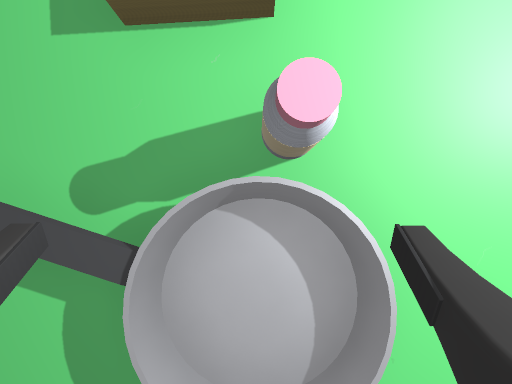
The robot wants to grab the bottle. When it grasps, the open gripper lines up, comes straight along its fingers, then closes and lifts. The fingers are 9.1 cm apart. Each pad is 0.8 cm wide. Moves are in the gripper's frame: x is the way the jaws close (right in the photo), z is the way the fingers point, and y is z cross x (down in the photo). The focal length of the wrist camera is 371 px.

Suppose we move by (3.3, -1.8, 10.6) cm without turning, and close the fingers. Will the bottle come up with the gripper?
Yes

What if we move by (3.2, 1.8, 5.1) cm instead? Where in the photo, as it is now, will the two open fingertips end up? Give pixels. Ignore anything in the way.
(198, 197) and (422, 198)

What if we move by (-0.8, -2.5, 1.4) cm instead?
(15, 124) and (360, 125)
